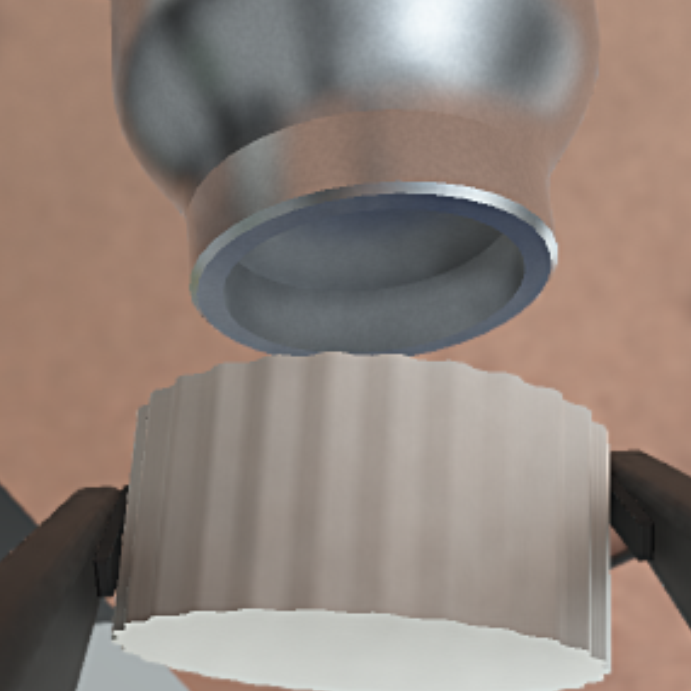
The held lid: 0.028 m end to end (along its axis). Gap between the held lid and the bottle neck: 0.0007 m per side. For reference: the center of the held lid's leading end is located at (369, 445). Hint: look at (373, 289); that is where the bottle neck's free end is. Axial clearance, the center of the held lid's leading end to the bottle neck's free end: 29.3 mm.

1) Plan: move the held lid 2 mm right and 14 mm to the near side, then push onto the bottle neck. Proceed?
Not yet. That move goes the wrong way. Swing the held lid's tail end 8° right, pivoting on its leading end. Shift the held lid 2 mm right and 14 mm to the far side. Then guide it straight on.
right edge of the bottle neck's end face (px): (550, 271)
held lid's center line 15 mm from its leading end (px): (362, 558)
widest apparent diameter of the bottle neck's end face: 355 px
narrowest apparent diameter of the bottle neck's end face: 165 px
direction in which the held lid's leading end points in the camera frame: [0.08, -0.95, 0.30]
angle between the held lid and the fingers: 55°
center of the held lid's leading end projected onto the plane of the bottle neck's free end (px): (351, 245)
